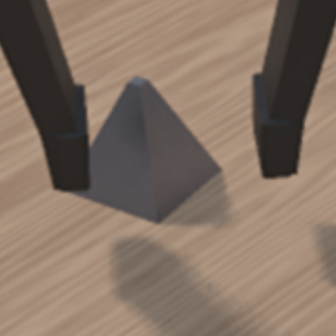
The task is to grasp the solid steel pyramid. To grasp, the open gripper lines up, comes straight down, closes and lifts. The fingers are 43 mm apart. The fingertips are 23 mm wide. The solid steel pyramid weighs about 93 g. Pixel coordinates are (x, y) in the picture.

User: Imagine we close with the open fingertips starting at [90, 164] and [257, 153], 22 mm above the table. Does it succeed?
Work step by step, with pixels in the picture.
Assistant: Way in: clear.
Between the pads: nothing. They close 5 mm to the side of it.
Answer: No.
